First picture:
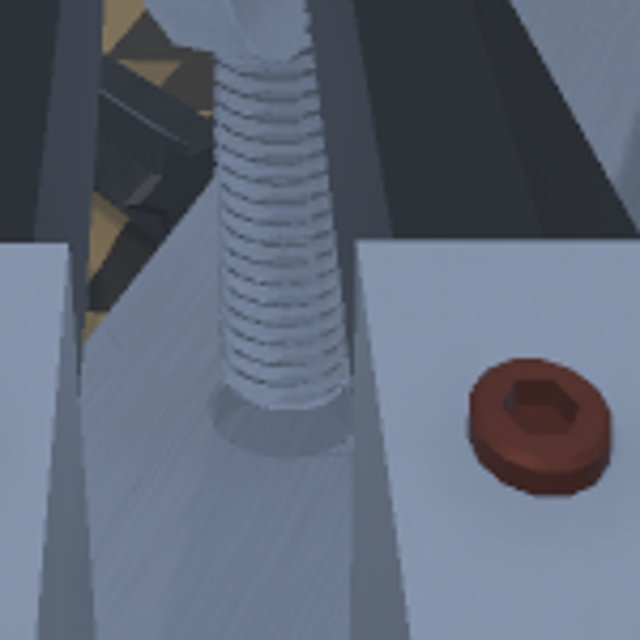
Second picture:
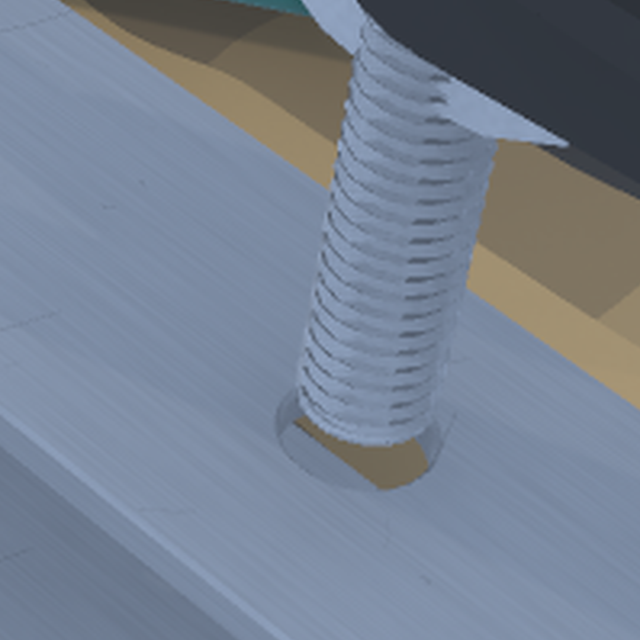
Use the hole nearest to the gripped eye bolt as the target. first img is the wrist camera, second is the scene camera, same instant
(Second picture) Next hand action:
It's lined up and straight, so push it straight in.
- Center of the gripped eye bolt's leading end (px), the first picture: (285, 373)
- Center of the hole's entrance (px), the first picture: (283, 407)
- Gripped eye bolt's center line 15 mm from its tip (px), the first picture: (282, 191)
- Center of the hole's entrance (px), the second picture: (358, 430)
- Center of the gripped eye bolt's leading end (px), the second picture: (365, 398)
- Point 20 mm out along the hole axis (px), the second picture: (405, 207)
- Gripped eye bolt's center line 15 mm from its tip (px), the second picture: (399, 230)
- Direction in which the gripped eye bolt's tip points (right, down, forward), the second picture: [-0.11, 0.74, 0.67]
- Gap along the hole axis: 2.9 mm
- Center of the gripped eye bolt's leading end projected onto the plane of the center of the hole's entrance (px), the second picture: (359, 428)
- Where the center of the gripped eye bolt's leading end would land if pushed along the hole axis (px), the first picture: (285, 407)
